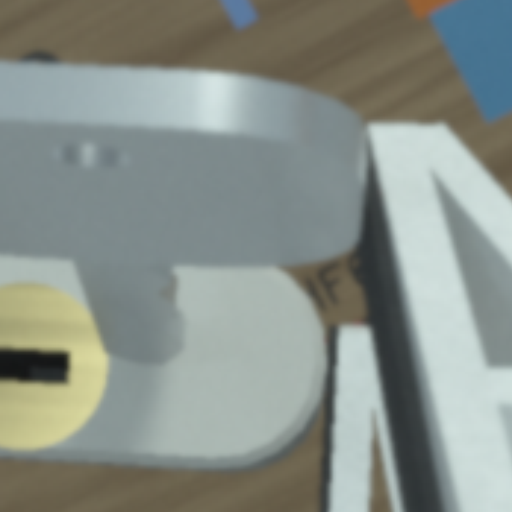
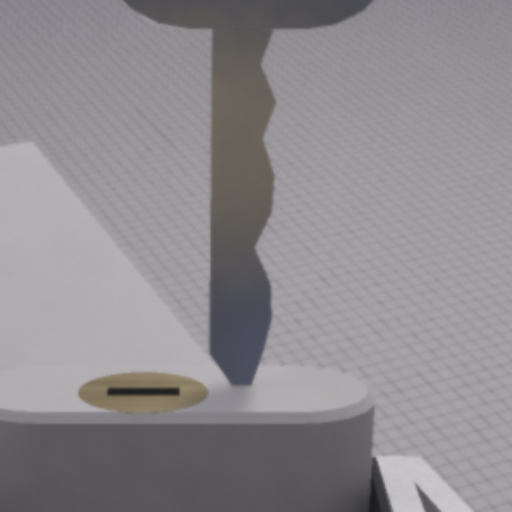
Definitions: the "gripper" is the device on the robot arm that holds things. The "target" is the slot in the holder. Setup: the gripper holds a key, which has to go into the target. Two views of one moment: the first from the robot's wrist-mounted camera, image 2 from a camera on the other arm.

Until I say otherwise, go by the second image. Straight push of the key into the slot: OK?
No. Swing the key's rear end 9° towards the camera, pivoting on its tip. Shift the key 9.2 mm left and 1.7 mm towards the camera. Then push it straight in.
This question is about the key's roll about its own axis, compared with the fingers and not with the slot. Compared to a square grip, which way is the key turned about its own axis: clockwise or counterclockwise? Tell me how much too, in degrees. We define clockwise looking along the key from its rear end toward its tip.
5° clockwise
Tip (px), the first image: [151, 351]
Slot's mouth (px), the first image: [23, 365]
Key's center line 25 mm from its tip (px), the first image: [129, 268]
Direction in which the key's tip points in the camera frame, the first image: [0.04, 0.30, 0.95]
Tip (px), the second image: [241, 383]
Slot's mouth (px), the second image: [143, 391]
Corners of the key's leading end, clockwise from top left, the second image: [230, 382], [250, 382], [251, 385], [231, 385]
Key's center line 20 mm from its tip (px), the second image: [244, 167]
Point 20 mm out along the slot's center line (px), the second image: [141, 177]
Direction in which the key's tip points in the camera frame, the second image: [0.00, 0.98, 0.19]
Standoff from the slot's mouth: 0.3 mm
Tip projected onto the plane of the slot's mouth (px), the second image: [241, 386]
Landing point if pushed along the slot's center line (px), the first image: [151, 351]
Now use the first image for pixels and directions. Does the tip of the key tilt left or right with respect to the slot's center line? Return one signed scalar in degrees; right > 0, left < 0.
-1
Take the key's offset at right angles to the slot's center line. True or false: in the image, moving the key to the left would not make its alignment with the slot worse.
True
